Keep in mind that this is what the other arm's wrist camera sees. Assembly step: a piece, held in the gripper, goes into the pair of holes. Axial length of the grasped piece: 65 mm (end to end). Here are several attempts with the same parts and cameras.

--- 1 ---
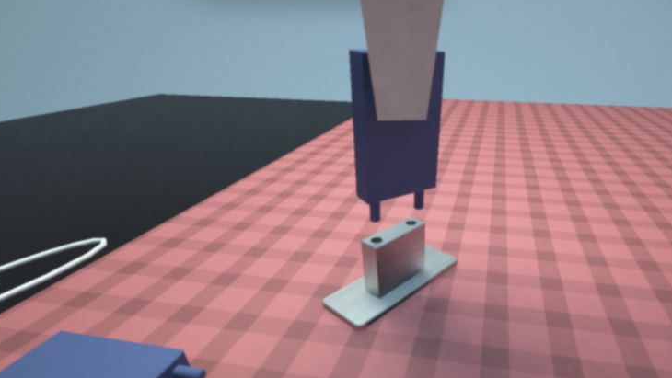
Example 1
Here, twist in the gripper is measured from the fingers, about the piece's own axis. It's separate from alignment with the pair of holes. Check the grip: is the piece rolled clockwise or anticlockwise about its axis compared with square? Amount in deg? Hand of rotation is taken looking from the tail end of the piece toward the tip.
29.5° anticlockwise

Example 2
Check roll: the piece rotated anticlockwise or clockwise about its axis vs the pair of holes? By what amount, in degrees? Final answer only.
12.9° clockwise

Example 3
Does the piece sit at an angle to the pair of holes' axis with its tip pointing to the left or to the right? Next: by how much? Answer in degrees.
2.2° left

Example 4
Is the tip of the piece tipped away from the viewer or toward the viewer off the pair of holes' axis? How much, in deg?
2.4° away

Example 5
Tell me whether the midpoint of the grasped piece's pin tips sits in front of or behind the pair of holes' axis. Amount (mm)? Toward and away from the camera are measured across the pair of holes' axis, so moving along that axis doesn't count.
4 mm in front
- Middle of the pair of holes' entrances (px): [394, 231]

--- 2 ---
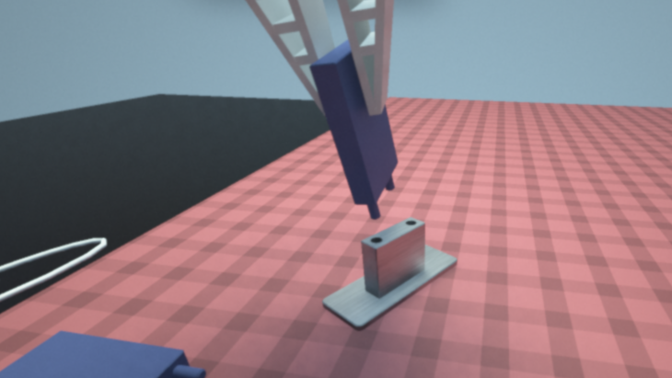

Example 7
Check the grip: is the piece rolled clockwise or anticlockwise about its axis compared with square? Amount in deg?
8.9° clockwise

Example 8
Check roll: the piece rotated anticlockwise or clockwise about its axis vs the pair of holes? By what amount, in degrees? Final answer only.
27.6° anticlockwise

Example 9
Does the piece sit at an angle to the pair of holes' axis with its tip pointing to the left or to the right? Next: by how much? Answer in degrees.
10.1° right

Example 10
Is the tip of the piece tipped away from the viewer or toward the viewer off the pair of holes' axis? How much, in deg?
9.4° away

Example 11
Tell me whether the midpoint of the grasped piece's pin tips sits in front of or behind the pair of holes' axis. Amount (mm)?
5 mm behind
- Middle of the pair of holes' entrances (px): [394, 231]

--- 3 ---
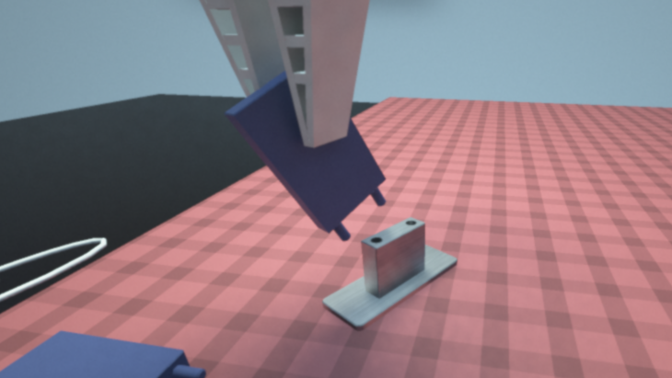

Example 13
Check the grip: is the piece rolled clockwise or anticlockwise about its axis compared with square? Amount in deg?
13.7° clockwise

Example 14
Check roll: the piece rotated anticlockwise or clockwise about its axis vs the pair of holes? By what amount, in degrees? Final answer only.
5.3° clockwise

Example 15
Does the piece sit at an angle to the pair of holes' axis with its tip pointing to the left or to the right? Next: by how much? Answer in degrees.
24.1° right

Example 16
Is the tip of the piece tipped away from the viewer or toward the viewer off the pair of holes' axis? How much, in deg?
12.2° away

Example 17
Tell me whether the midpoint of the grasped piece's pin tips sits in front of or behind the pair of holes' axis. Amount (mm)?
3 mm in front
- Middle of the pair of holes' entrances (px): [394, 231]
